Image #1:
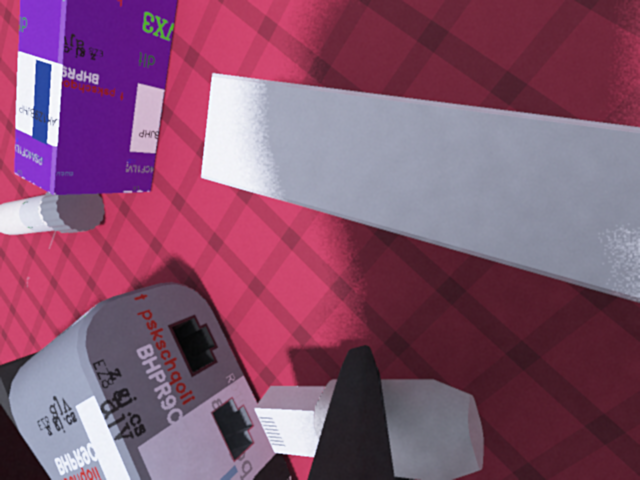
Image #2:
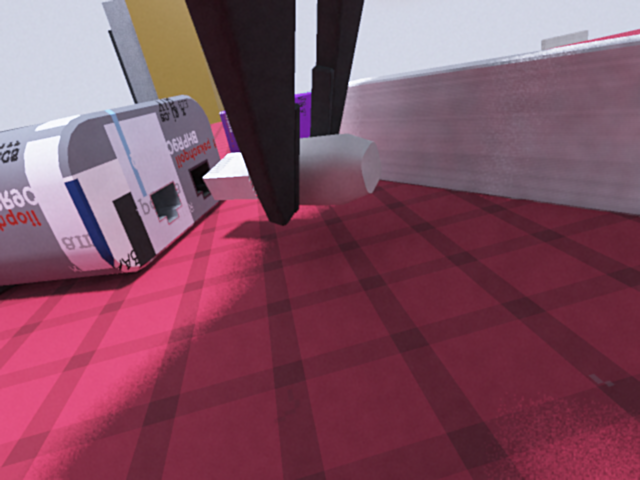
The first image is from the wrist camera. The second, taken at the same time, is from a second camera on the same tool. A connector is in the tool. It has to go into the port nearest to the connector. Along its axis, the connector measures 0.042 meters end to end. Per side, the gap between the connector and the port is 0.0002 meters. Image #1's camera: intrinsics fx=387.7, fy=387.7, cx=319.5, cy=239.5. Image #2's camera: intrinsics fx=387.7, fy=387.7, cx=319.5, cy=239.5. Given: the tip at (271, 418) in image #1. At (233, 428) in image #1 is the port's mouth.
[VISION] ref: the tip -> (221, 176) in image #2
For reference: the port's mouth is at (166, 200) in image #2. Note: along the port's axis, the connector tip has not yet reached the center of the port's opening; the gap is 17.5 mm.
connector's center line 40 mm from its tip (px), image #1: (465, 430)
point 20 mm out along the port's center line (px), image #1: (290, 407)
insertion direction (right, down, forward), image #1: [-0.75, 0.46, 0.48]
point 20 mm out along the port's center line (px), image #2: (233, 190)
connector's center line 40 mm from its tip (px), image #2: (364, 167)
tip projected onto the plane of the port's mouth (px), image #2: (162, 186)
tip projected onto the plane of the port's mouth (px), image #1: (221, 436)
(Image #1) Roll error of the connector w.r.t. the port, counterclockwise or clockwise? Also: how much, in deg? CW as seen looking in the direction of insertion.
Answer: counterclockwise, 15°
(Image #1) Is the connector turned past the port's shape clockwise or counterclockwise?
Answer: counterclockwise
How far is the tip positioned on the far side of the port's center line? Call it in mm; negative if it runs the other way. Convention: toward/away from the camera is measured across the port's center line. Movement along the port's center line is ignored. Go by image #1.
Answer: -3.9
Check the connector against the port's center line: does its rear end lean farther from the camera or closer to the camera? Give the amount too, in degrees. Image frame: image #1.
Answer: farther, 6°
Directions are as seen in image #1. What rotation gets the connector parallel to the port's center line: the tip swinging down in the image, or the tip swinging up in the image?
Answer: down
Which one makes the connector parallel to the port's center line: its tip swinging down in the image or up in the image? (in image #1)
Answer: down
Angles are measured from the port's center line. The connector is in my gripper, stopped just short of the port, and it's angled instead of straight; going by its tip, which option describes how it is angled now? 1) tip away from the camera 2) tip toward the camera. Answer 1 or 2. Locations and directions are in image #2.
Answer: 1
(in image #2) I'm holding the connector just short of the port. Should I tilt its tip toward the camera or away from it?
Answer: Toward the camera.
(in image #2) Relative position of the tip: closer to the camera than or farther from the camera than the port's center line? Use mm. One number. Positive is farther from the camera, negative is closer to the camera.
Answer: -0.6
